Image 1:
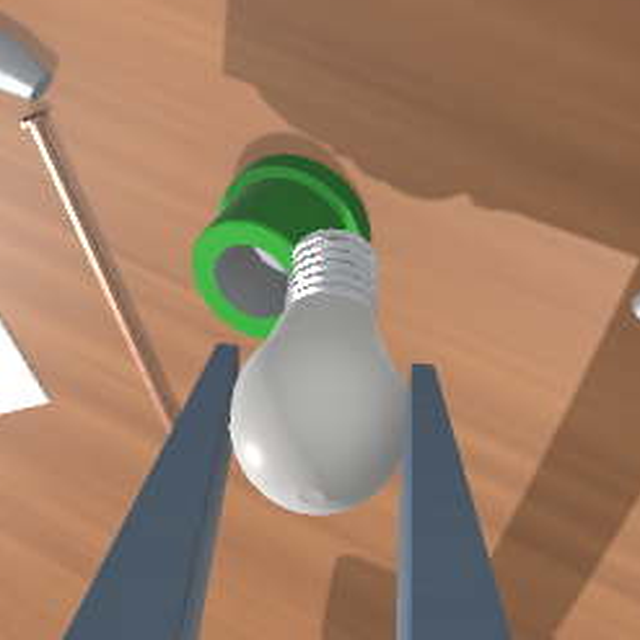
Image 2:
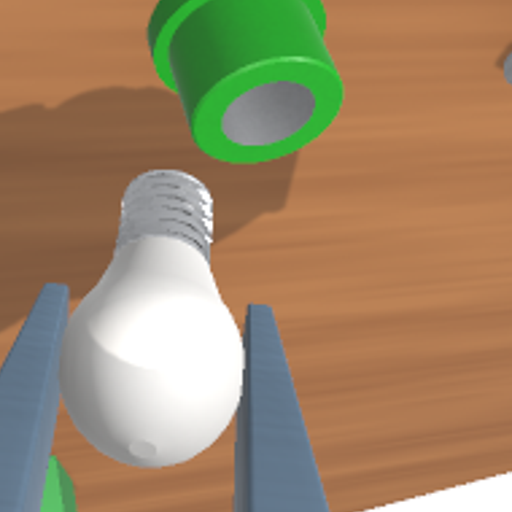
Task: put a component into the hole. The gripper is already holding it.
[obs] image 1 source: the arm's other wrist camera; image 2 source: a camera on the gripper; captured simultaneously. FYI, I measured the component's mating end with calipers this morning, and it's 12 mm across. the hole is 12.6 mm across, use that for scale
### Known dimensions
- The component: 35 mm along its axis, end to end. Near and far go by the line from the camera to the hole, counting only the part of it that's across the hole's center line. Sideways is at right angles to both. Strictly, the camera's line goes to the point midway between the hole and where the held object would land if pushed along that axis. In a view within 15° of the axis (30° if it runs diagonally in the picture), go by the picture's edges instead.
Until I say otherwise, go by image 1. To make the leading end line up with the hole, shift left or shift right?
Left

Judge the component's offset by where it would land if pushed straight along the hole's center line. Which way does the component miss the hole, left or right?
right

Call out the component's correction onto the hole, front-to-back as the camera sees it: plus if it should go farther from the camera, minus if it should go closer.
+16 mm

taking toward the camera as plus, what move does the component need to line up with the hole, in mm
-16 mm

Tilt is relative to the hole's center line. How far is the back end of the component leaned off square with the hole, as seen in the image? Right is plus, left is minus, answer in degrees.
20°
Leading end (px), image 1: (335, 258)
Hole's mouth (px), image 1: (252, 282)
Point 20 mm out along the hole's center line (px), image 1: (185, 367)
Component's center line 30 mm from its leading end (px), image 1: (315, 452)
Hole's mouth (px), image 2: (268, 114)
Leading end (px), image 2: (168, 200)
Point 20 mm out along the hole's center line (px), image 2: (320, 246)
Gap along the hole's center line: 3 mm
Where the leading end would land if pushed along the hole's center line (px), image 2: (162, 181)
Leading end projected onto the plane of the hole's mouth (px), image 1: (343, 246)
